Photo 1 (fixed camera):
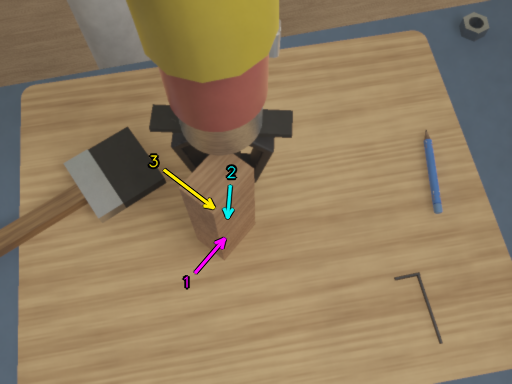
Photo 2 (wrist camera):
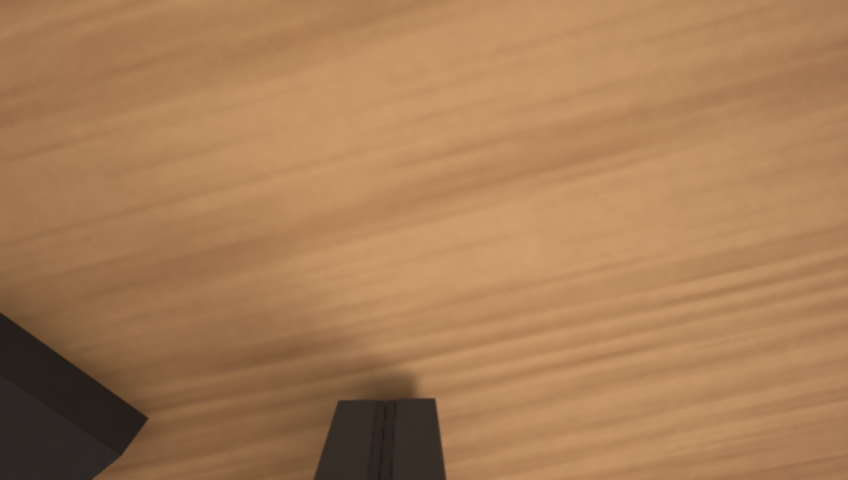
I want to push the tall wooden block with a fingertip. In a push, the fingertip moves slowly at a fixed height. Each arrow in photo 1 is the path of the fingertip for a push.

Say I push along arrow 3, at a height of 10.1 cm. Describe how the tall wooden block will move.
It starts to tip over.

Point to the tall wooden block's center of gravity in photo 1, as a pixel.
[222, 208]
